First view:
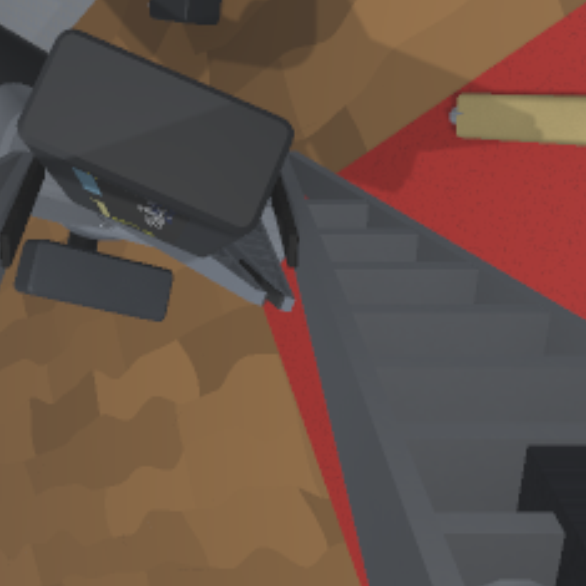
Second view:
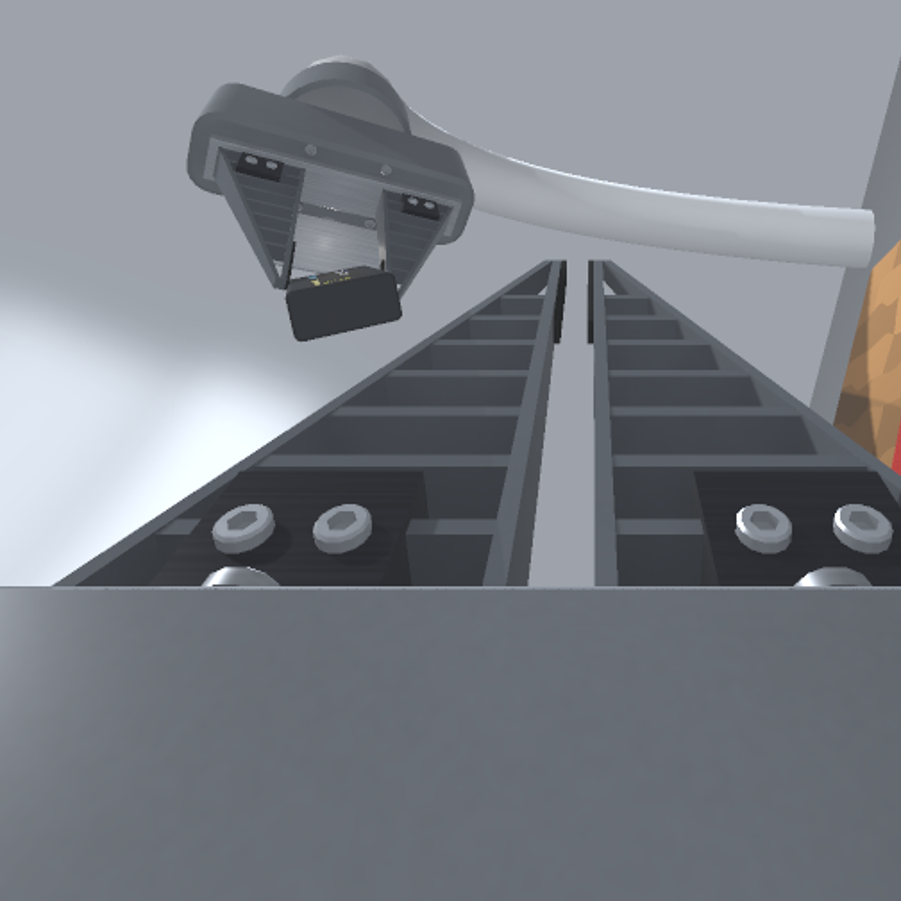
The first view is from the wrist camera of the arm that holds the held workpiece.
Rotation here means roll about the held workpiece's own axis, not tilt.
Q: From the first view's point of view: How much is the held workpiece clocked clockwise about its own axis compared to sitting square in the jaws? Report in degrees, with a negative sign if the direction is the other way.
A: 23
